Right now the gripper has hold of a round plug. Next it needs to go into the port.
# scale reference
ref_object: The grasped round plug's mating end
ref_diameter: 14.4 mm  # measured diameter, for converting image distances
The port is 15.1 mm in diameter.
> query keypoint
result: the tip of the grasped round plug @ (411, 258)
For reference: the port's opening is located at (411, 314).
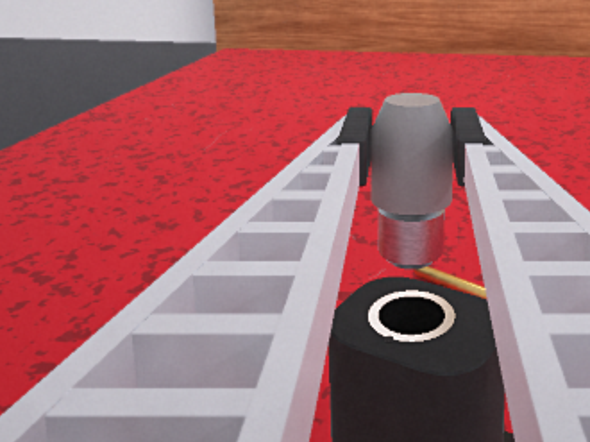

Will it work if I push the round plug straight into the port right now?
Yes. It's lined up and straight, so guide it straight in.
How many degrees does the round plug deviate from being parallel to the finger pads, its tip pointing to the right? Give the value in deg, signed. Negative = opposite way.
0
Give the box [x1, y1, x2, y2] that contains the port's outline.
[378, 296, 445, 335]
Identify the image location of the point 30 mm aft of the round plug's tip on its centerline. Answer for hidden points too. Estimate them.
(412, 126)
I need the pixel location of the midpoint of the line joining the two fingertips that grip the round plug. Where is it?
(412, 127)
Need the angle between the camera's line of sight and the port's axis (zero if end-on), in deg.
57°
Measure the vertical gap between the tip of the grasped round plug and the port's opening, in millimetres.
14.0 mm
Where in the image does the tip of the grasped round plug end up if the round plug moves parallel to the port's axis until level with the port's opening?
(411, 314)
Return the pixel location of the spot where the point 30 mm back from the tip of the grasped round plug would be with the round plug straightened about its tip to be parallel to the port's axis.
(411, 127)
